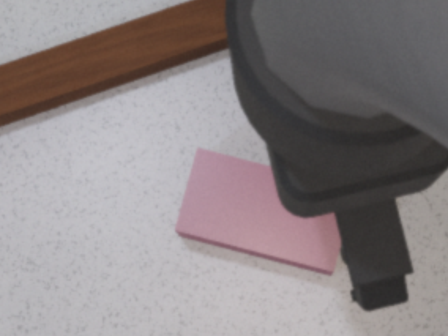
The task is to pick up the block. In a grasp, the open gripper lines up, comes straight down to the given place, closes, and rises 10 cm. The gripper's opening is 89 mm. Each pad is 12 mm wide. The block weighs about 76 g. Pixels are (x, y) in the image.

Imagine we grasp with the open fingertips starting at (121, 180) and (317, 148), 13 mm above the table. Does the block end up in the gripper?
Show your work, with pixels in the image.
Way in: clear.
The fingers overlap it by 19 mm from their tips.
They meet a corner or a slope.
That's too steep for friction to hold.
Answer: No
